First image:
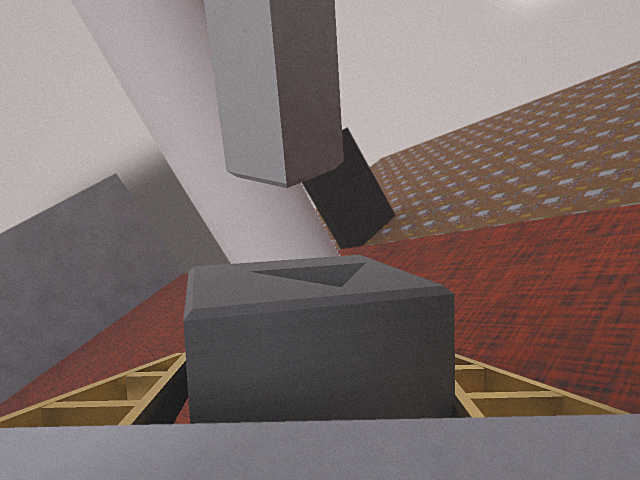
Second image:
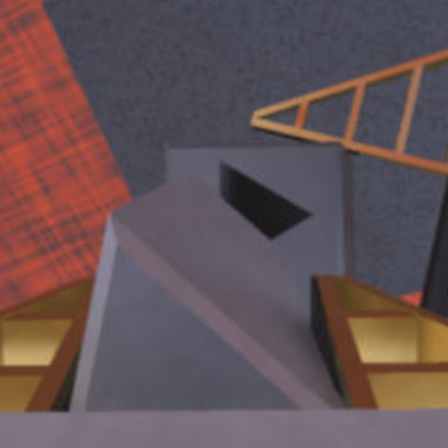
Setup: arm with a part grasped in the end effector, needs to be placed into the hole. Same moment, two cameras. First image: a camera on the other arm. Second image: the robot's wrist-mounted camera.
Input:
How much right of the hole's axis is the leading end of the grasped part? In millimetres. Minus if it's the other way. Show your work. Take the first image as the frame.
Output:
Tip at (286, 177), hole at (318, 272)
Gap along the axis ≈ 18.1 mm
Pushed straight in, it lands at (290, 270)
Its miss has a component of 28.1 px left
Scale that way ≈ 5.19 px/mm
Offset = 28.1 / 5.19 = 5.4 mm
Answer: -5.4

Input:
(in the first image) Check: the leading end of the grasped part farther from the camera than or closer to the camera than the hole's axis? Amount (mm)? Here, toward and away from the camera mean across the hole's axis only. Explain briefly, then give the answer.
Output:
Tip at (286, 177), hole at (318, 272)
Gap along the axis ≈ 18.1 mm
Pushed straight in, it lands at (290, 270)
Its miss has a component of 3.1 px farther from the camera
Scale that way ≈ 0.9 px/mm
Offset = 3.1 / 0.9 = 3.4 mm
Answer: farther, 3.4 mm

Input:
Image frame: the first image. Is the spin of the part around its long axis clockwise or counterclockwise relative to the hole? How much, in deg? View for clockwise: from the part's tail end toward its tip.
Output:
clockwise, 11°

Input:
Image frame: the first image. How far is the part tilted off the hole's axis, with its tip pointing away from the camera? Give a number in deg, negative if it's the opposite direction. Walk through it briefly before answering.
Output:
If it were straight, the part would be seen about 92° from end-on
It's seen about 81° from end-on
Its tail end leans 92 - 81 = 11° closer to the camera, so its tip points farther from the camera
Answer: +11

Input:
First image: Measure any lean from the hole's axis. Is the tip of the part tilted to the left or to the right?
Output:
The tip is tilted to the right.

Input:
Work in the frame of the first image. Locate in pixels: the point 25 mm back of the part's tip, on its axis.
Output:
(273, 36)

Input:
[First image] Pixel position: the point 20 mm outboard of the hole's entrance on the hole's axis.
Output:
(314, 165)

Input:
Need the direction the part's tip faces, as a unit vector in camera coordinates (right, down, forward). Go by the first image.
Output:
[0.07, 0.95, 0.29]

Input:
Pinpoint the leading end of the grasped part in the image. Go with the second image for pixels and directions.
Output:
(213, 236)

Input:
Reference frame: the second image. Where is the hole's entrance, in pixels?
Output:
(250, 214)

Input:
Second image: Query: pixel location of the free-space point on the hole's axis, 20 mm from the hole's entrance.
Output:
(234, 213)

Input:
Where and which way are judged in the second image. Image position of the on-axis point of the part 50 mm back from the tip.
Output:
(203, 271)

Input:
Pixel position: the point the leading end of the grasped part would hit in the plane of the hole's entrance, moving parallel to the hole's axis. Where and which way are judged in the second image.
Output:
(230, 235)

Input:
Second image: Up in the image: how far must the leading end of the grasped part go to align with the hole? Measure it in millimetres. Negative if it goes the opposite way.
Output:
+4.5

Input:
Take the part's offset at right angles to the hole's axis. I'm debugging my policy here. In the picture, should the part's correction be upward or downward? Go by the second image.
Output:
Upward
